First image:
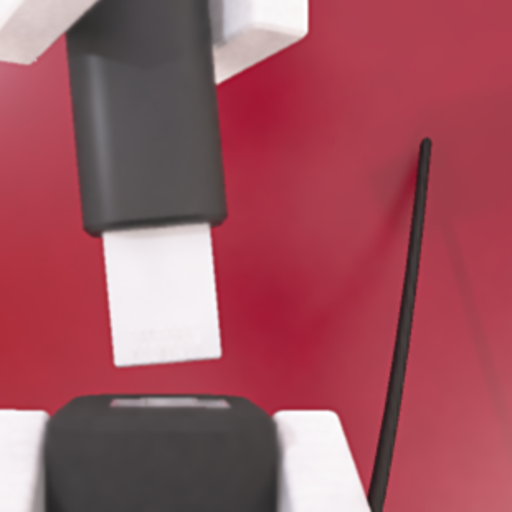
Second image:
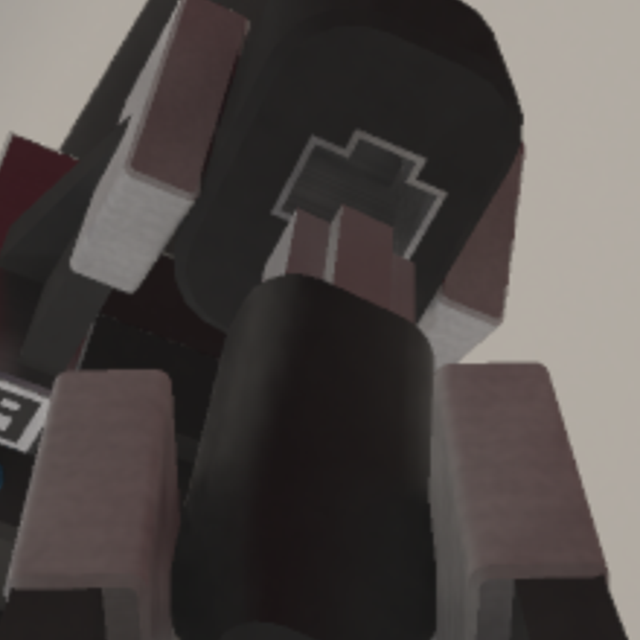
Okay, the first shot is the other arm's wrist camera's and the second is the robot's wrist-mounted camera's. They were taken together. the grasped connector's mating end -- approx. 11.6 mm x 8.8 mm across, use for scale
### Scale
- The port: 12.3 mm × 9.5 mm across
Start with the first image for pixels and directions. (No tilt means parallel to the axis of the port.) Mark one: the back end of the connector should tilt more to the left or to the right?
right
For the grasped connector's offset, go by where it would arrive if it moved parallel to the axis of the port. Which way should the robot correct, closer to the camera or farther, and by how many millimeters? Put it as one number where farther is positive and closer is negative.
+3.9 mm
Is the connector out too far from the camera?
No
